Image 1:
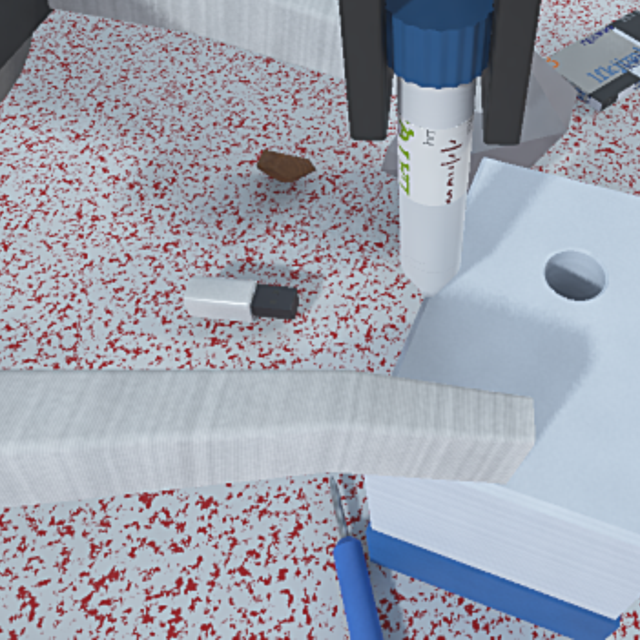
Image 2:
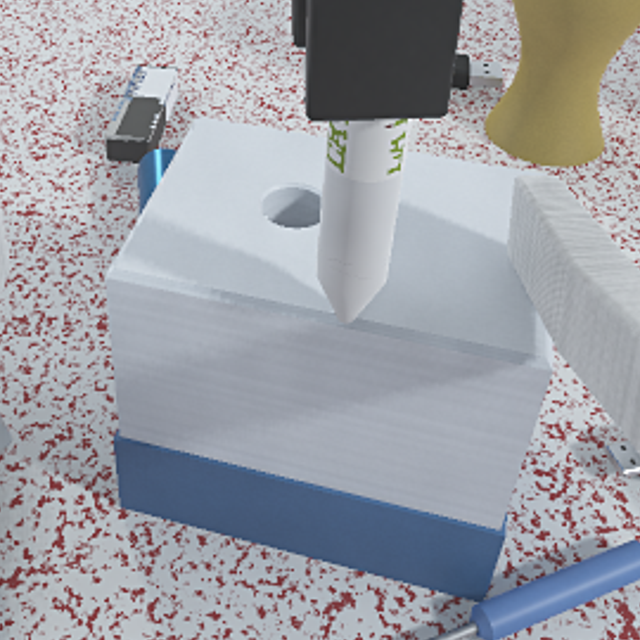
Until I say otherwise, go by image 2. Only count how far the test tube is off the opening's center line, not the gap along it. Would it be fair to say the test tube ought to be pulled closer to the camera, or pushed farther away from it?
pushed
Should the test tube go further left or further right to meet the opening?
left
